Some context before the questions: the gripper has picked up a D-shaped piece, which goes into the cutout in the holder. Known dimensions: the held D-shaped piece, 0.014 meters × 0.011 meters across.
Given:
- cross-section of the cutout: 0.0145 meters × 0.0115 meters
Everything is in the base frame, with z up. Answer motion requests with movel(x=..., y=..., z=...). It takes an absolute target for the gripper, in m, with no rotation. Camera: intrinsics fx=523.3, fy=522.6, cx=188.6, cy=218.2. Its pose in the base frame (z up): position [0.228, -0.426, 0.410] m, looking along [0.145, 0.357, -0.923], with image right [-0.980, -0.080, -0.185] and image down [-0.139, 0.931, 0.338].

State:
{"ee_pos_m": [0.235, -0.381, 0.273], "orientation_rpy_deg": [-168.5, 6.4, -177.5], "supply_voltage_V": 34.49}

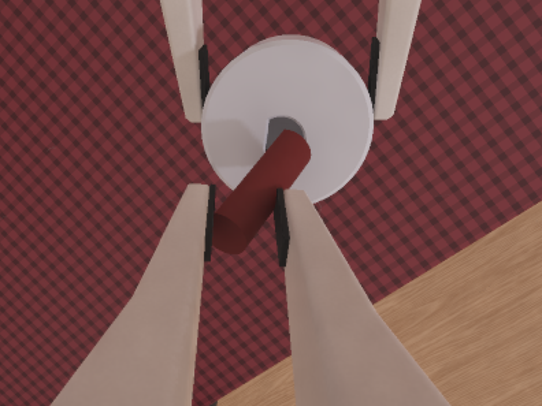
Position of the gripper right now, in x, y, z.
[0.235, -0.381, 0.273]
